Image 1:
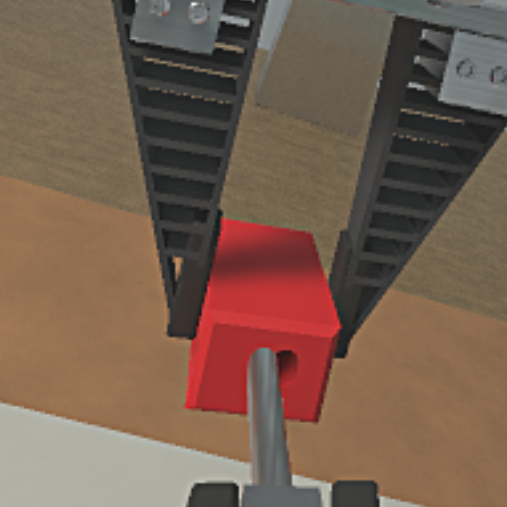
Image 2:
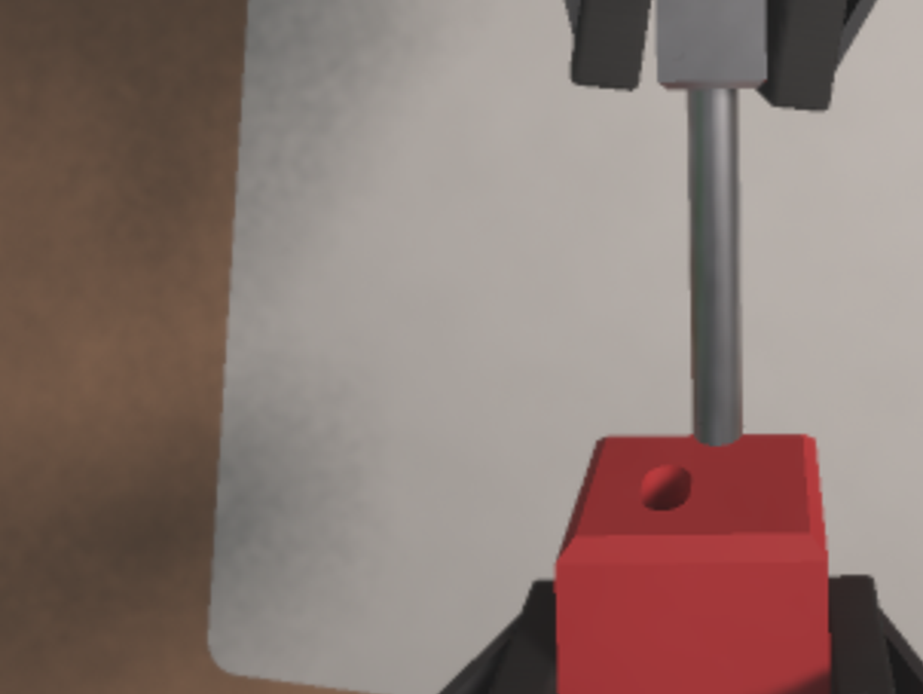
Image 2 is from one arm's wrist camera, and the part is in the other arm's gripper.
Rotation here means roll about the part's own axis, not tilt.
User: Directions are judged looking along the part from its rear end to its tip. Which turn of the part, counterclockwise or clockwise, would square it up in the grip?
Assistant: Counterclockwise
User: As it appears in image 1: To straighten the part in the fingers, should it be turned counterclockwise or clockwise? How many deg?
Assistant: Counterclockwise, 11 degrees
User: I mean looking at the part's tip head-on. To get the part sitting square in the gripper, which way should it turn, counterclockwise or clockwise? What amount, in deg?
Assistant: Clockwise, 11 degrees
